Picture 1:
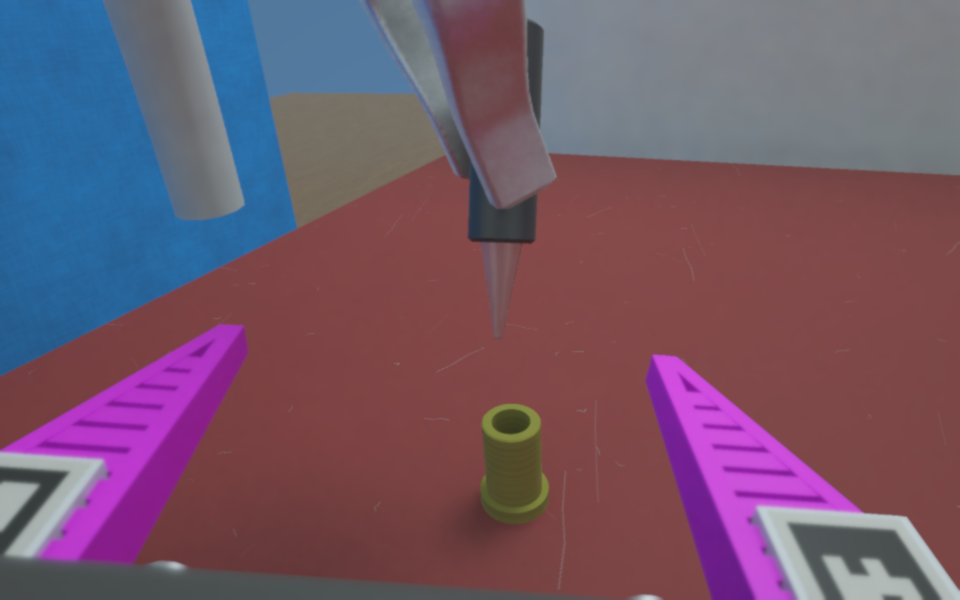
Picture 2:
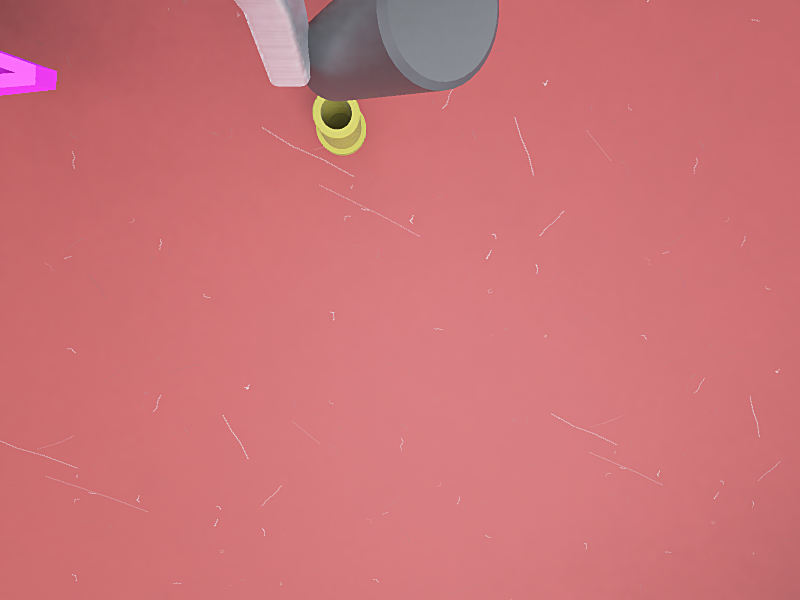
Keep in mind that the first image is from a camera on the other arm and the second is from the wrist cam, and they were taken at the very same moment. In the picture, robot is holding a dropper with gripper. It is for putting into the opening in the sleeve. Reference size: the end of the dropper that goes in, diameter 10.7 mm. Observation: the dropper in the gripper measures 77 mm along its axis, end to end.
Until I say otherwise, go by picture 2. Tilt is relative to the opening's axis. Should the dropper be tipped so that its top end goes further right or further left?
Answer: left
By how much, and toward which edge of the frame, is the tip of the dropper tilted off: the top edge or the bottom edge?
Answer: 12° toward the top edge
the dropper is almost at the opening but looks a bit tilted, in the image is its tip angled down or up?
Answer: its tip is angled up.
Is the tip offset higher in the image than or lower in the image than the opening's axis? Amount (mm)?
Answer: Higher, 3.8 mm
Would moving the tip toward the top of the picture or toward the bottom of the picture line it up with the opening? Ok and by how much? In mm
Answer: Down, 3.8 mm
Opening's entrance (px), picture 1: (510,421)
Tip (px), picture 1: (497,337)
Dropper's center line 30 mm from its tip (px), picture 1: (502,221)
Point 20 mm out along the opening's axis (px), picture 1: (507,363)
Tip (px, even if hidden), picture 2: (310,70)
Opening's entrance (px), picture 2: (336,112)
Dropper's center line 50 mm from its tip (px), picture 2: (370,44)
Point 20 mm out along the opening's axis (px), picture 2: (330,97)
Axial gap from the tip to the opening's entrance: 31.7 mm
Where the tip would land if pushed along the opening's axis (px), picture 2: (323,101)
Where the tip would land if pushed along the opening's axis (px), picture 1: (503,433)
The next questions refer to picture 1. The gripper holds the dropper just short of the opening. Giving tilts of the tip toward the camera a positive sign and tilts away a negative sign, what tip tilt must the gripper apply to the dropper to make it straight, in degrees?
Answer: -22°
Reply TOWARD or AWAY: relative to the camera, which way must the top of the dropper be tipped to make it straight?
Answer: TOWARD
